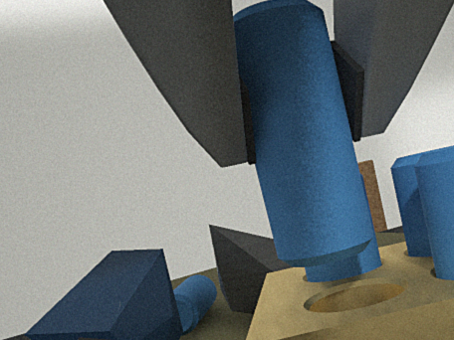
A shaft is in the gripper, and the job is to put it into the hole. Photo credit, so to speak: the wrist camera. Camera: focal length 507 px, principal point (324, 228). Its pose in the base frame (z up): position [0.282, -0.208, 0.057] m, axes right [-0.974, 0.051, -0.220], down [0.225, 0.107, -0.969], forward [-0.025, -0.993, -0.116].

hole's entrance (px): (355, 293)
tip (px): (328, 256)
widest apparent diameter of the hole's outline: 97 px
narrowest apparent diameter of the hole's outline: 25 px
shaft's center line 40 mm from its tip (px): (277, 41)
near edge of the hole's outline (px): (359, 306)
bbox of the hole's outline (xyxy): [308, 278, 403, 310]
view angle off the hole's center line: 75°
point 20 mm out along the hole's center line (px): (332, 192)
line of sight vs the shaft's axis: 80°
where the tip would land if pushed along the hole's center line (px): (338, 299)
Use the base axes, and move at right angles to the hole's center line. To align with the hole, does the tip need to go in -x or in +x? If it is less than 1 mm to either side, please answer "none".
-x
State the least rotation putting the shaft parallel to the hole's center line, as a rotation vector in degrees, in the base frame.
[0, 0, 0]
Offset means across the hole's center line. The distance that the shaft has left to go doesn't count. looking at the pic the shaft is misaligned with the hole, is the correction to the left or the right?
to the right
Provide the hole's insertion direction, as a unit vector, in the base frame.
[0.00, 0.00, -1.00]
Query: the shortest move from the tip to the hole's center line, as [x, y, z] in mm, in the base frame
[-3.6, -1.3, 0.0]
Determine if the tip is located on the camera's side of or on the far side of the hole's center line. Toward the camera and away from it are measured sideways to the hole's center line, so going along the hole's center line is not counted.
camera's side
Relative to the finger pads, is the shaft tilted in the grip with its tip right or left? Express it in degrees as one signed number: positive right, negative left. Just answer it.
1
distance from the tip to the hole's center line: 4 mm
